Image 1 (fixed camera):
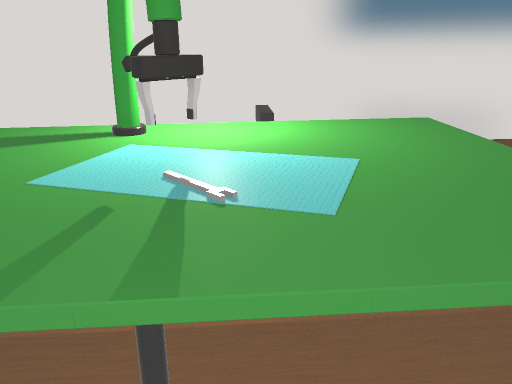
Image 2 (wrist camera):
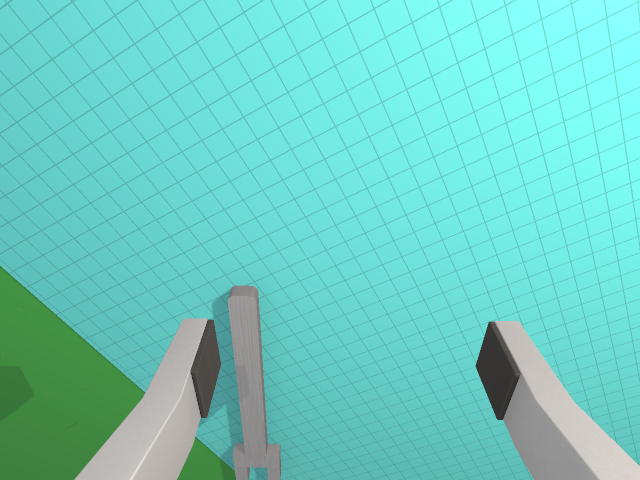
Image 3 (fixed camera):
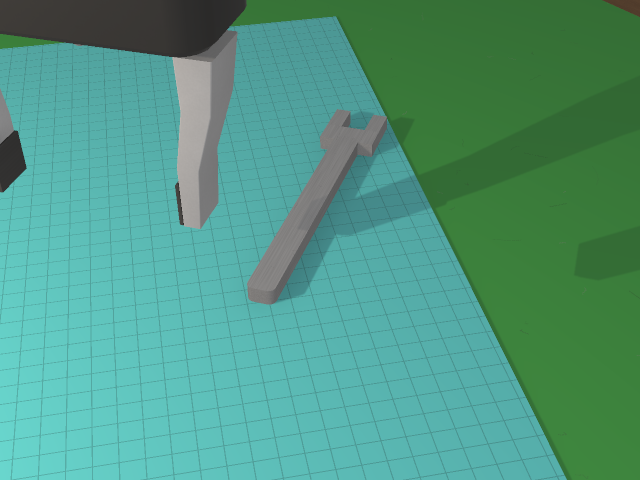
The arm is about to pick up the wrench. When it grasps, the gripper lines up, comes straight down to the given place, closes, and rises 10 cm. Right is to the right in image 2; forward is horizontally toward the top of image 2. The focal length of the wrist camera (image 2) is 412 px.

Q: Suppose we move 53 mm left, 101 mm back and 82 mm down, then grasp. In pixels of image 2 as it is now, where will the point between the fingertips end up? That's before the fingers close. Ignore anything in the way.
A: (249, 362)

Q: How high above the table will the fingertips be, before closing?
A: 5 mm

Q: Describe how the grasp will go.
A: It's held firmly, and lifts cleanly.

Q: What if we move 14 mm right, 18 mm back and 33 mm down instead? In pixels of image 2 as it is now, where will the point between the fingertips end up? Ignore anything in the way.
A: (378, 313)

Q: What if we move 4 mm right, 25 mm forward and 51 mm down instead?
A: (355, 200)
